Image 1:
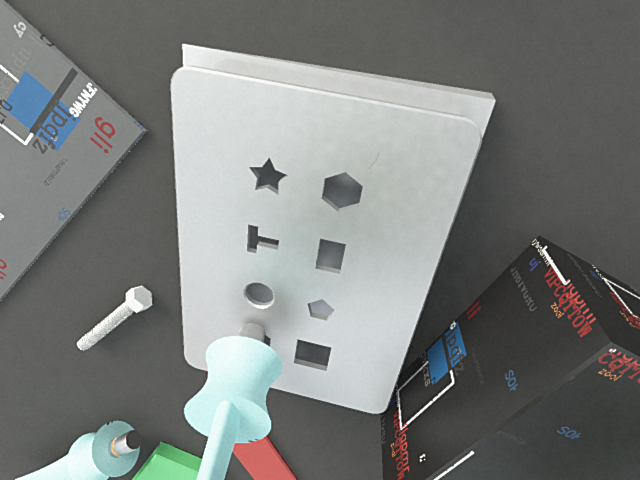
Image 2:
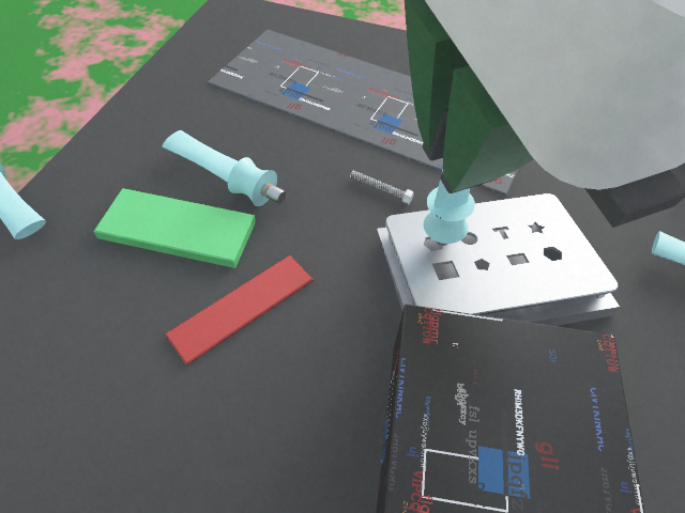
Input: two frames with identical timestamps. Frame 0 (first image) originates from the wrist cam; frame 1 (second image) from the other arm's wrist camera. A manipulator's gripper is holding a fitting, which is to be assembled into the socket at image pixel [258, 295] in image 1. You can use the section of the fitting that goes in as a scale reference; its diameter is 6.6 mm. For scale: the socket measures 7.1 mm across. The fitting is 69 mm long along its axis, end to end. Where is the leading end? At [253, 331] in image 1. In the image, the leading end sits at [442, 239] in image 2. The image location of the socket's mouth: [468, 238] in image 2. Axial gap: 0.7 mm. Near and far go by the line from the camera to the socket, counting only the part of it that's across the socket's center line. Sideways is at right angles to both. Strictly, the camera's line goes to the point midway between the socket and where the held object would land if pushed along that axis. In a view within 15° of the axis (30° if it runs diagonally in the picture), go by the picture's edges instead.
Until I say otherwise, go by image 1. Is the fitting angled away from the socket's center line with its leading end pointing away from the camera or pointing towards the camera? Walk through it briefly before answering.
Leading end at [253, 331]
30 mm back along its center line: [220, 446]
If it were straight, that would be at [203, 437]
The difference has a component of 2.9 px away from the camera
At about 2.79 px/mm, that's 2.9 / 2.79 = 1.0 mm
Its rear end leans asin(1.0 / 30) = 2° that way, so its leading end points towards the camera
=> towards
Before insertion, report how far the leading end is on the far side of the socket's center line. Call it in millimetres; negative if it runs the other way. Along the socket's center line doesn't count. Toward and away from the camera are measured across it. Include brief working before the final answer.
Image 1: leading end at [253, 331], socket at [258, 295]
Image 2: leading end at [442, 239], socket at [468, 238]
Let g be the gap along the axis, d the offset away from image 1's camera, and s the offset to the right in image 1
s ≈ 2.6 mm
In image 1 it looks 8.8 mm out along the axis: 0.68 g + 0.73 d - 0.01 s = 8.8
In image 2 it looks -10.2 mm across the axis (right is positive): -0.96 d + 0.28 s = -10.2
Solving: g = 0.8 mm, d = 11.4 mm
=> 11.4
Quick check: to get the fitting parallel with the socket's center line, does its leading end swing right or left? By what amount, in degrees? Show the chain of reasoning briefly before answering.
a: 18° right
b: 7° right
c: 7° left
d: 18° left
Leading end at [253, 331]
30 mm back along its center line: [220, 446]
If it were straight, that would be at [203, 437]
The difference has a component of 18.8 px right
At about 5.07 px/mm, that's 18.8 / 5.07 = 3.7 mm
Its rear end leans asin(3.7 / 30) = 7° that way, so its leading end points left
=> b
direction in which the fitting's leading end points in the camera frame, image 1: [0.10, -0.58, 0.81]
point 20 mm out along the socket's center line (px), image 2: [478, 203]
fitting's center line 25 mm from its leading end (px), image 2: [451, 201]
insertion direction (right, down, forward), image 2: [-0.01, 0.66, 0.75]
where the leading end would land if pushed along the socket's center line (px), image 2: [442, 240]
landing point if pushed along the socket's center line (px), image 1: [253, 329]
